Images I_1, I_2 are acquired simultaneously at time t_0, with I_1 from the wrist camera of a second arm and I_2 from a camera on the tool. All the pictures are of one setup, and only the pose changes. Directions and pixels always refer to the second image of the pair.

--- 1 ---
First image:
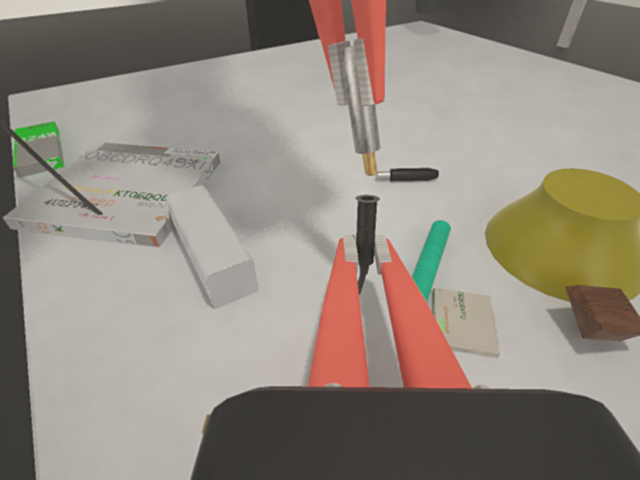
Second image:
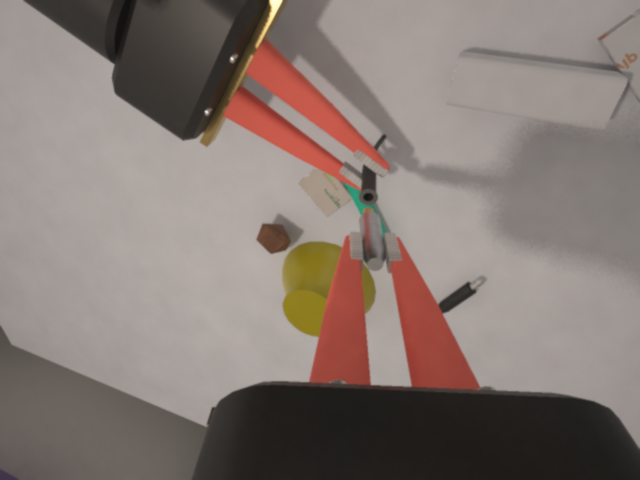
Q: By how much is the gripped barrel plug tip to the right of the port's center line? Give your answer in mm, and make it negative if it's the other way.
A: 0.2
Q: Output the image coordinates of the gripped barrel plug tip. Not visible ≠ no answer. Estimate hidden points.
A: [368, 210]

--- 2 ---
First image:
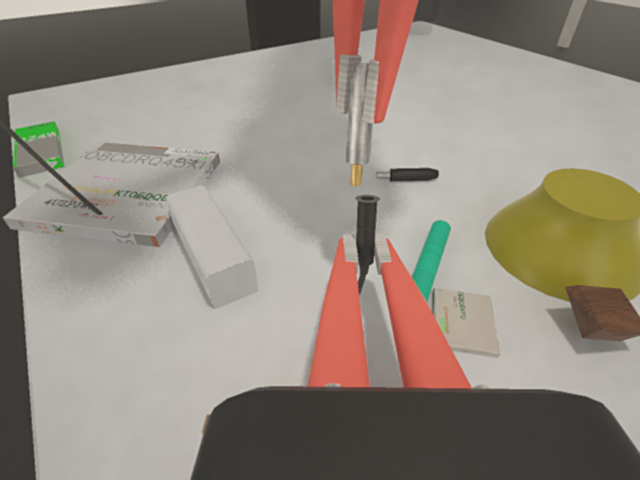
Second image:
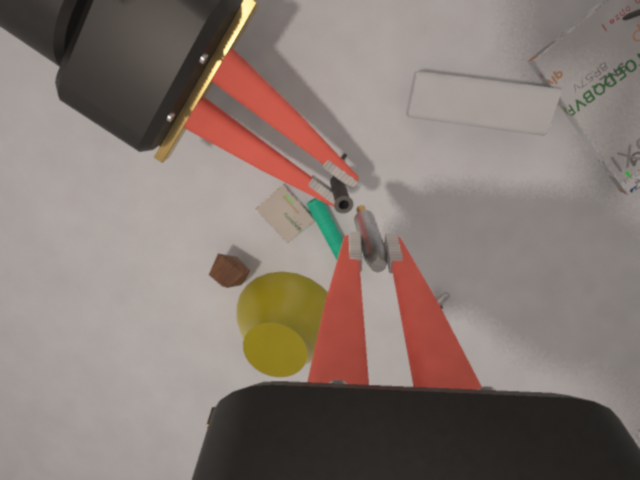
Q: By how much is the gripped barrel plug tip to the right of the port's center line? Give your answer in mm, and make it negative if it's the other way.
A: 8.3
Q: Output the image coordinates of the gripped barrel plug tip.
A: [360, 208]

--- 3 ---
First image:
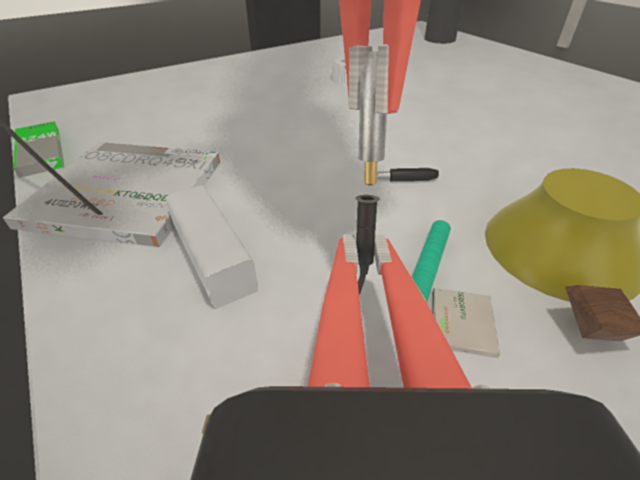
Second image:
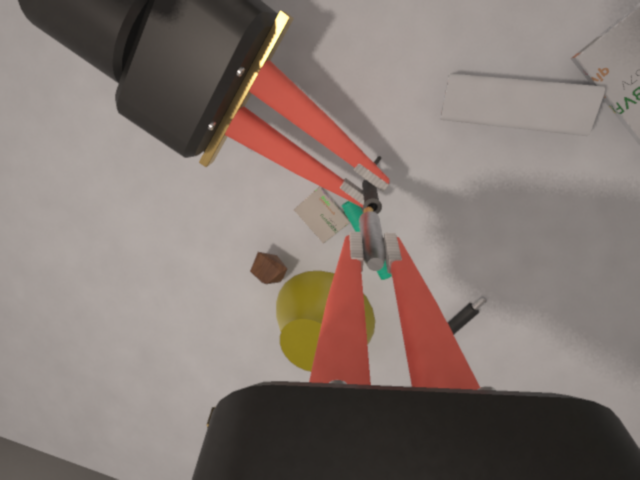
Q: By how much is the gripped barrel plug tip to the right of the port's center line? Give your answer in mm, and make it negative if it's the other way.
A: -2.7
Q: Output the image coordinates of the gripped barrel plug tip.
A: [368, 210]
